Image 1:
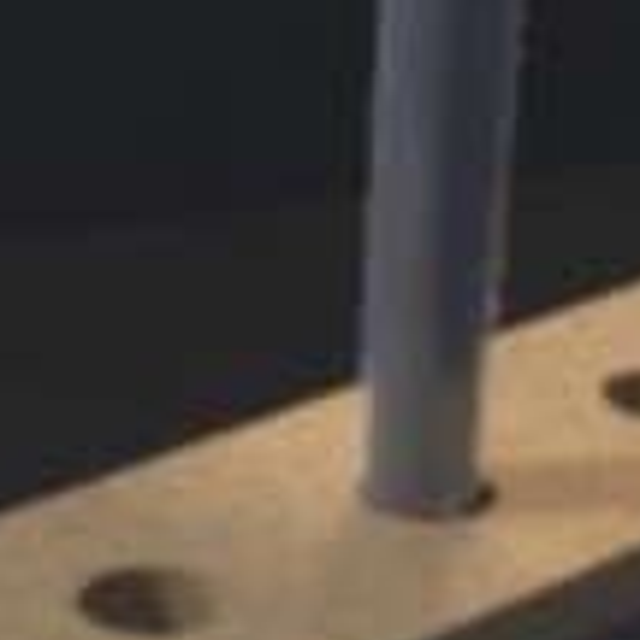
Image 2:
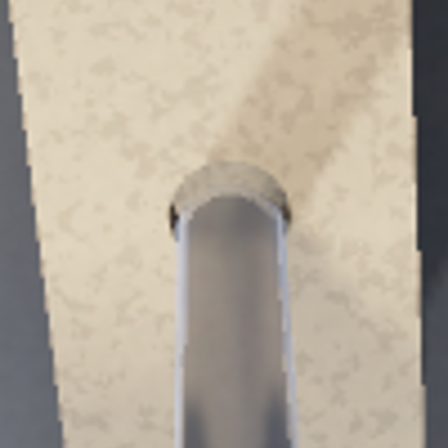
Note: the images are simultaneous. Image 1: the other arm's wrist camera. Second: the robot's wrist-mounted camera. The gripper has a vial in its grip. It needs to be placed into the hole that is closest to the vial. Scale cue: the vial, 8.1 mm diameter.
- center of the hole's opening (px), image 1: (427, 490)
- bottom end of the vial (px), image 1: (418, 492)
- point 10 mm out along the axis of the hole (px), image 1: (437, 343)
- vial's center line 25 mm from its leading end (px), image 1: (444, 103)
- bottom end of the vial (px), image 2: (230, 226)
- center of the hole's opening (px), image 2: (229, 215)
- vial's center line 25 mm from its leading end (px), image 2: (235, 397)
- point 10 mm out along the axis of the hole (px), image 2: (231, 278)
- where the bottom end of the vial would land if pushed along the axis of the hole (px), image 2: (230, 225)
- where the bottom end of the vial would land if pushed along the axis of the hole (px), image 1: (418, 494)
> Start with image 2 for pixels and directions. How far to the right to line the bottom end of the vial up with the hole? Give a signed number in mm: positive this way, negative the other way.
-0.1
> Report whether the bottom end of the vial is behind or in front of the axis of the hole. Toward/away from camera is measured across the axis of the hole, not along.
behind
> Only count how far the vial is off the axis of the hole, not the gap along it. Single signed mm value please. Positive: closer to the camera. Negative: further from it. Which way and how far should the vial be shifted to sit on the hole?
0.9
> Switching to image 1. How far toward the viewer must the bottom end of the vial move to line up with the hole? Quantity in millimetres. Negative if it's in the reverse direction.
-0.7
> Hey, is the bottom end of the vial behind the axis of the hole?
no
